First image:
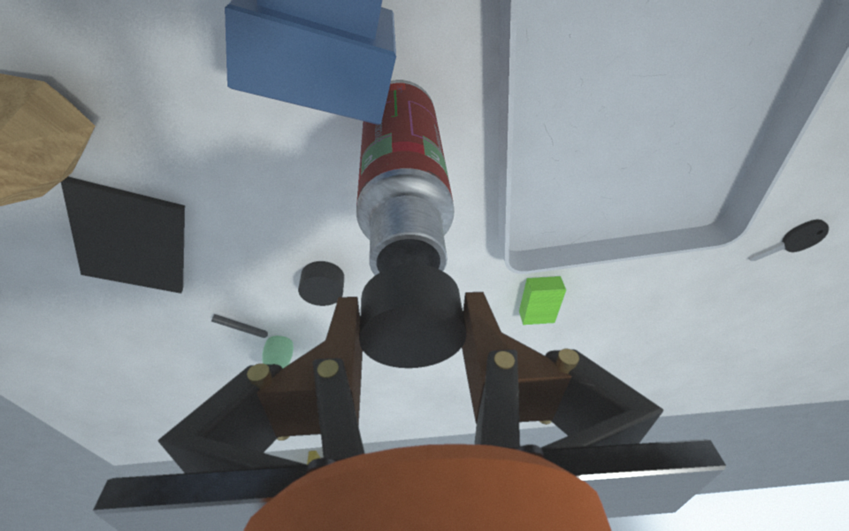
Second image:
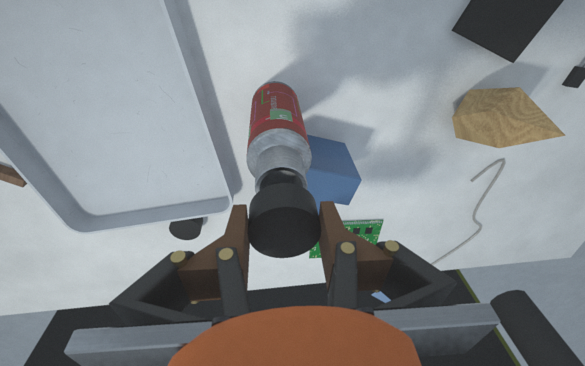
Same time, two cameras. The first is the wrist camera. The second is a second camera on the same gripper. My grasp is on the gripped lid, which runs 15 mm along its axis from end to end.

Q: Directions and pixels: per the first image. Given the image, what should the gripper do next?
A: It's lined up and straight, so guide it straight on.

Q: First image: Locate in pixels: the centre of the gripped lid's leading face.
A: [410, 298]

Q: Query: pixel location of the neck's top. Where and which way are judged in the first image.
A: [408, 263]

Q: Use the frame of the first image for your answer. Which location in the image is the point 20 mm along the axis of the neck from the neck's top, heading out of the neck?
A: [411, 310]

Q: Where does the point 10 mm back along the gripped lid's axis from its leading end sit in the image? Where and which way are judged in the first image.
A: [412, 325]

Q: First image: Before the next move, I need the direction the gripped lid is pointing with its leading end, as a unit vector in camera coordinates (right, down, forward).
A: [-0.07, -0.71, 0.71]

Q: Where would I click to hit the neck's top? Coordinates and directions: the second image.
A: [281, 188]

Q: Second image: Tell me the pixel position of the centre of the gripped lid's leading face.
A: [282, 209]

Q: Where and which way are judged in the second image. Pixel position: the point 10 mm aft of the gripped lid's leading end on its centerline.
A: [284, 225]

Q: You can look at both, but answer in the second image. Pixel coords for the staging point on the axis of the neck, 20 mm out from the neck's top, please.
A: [283, 216]

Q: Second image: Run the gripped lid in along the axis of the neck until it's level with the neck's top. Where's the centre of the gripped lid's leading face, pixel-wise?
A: [281, 188]

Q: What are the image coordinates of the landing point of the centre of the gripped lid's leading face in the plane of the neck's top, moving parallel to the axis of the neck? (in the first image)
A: [408, 263]
